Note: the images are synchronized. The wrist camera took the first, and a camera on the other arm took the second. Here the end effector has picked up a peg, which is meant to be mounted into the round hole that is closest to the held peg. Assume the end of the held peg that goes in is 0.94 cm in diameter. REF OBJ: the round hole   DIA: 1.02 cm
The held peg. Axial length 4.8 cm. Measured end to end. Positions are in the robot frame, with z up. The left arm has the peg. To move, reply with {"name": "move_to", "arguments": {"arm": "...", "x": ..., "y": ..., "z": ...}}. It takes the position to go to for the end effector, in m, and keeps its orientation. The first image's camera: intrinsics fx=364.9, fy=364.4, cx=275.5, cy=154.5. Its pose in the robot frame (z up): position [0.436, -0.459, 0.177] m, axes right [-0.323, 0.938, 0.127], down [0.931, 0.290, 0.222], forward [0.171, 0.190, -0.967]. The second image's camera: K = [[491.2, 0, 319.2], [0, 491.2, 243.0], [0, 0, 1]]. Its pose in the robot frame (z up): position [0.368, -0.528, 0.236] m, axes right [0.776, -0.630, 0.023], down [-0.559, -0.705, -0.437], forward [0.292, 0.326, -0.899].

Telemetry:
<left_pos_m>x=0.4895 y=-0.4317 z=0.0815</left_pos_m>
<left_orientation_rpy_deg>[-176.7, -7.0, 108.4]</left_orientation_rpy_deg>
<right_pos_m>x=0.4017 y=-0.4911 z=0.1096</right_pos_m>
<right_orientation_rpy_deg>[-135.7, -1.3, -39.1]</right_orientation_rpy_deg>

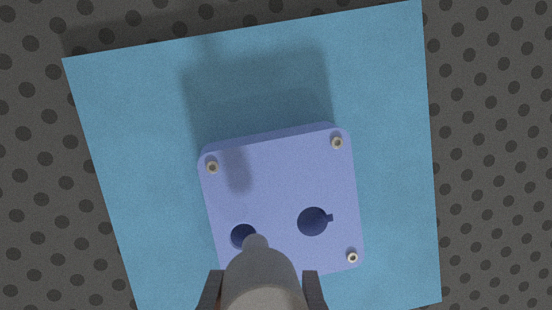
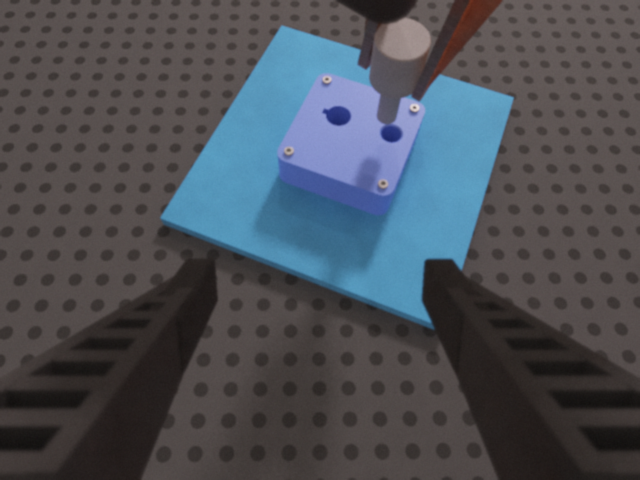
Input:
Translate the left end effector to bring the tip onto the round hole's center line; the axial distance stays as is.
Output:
{"name": "move_to", "arguments": {"arm": "left", "x": 0.4923, "y": -0.4346, "z": 0.0815}}
